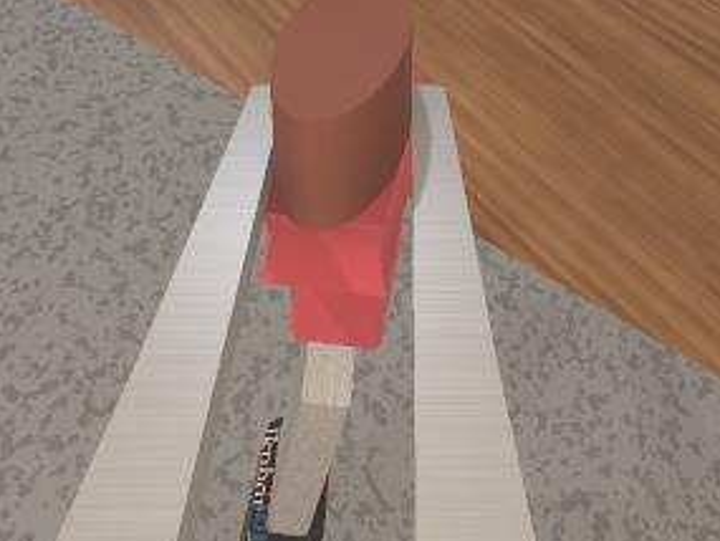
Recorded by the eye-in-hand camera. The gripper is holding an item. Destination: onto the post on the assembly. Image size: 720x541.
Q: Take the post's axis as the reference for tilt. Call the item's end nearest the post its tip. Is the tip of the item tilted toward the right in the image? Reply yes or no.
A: yes
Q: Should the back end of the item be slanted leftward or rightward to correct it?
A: It should be slanted rightward.
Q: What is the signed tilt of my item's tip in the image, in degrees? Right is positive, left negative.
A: 13°
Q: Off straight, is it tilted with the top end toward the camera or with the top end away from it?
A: Top away
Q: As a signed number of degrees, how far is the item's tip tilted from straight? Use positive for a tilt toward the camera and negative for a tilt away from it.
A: +8°
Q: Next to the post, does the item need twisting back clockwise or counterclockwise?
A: counterclockwise
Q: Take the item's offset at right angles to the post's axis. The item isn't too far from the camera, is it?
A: No, it isn't.
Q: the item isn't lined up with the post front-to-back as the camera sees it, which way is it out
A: forward, toward the camera
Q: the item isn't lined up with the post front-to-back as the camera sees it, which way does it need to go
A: back, away from the camera
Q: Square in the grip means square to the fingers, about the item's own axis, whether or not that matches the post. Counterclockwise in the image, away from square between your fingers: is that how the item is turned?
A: No
